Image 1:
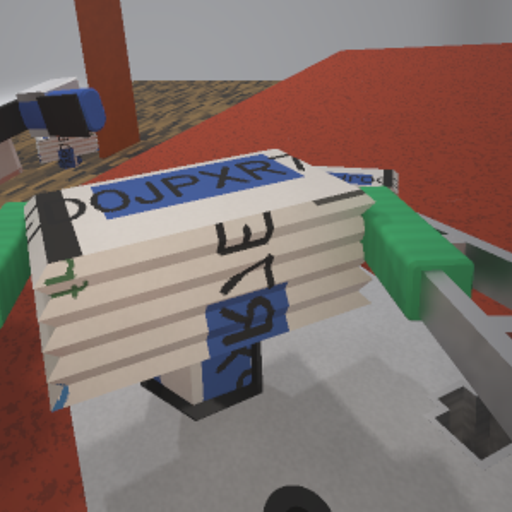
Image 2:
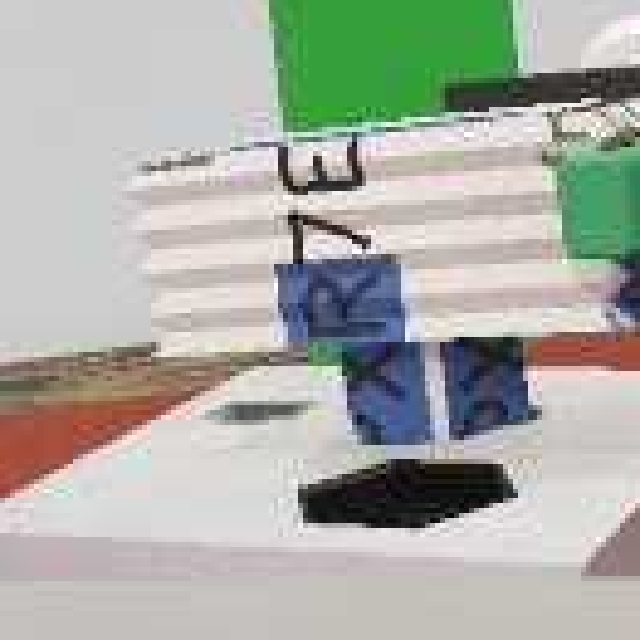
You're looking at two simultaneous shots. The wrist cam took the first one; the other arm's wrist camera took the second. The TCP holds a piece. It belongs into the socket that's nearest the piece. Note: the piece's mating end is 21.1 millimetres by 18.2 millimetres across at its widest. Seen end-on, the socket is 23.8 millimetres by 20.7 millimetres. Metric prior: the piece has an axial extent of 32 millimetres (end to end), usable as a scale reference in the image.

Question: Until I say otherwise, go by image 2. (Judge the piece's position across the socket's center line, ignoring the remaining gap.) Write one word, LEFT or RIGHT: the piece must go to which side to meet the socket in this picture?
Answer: LEFT

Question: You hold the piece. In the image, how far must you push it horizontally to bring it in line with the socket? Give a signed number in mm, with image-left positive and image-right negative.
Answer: +4 mm

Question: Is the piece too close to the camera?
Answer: No.

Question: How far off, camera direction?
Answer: 4 mm too far from the camera.

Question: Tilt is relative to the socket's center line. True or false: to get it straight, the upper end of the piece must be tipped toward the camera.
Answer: True

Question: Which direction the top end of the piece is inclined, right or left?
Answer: It is inclined to the left.
